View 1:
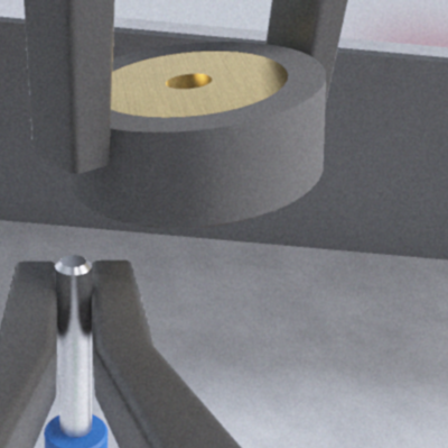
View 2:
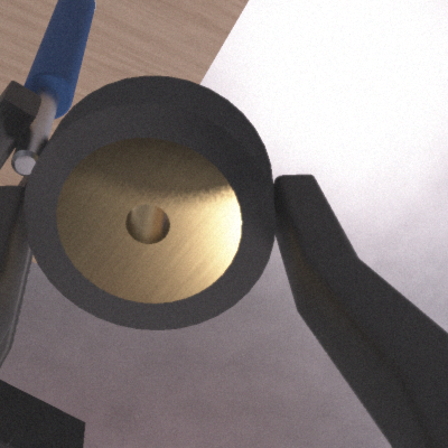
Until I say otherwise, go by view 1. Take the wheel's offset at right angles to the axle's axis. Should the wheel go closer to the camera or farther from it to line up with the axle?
Closer
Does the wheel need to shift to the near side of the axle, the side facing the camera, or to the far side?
near
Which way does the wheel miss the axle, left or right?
right
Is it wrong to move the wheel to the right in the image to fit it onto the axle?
Yes
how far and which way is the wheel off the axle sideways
23 mm right
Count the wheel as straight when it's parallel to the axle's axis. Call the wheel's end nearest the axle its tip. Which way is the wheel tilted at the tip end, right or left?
Right
